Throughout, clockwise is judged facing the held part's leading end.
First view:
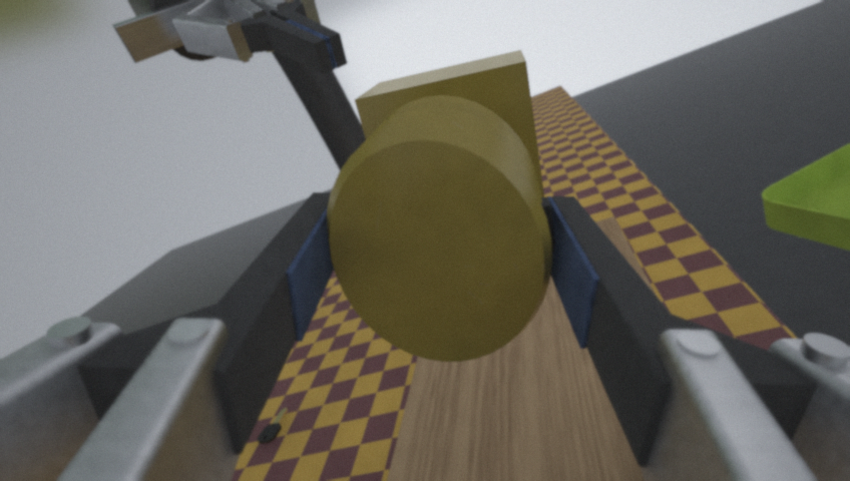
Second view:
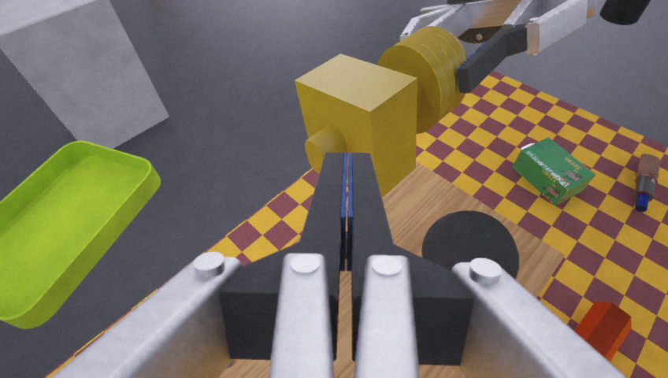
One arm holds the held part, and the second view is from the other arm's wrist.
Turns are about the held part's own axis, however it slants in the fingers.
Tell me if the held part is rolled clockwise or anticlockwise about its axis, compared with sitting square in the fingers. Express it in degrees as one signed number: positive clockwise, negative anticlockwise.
13
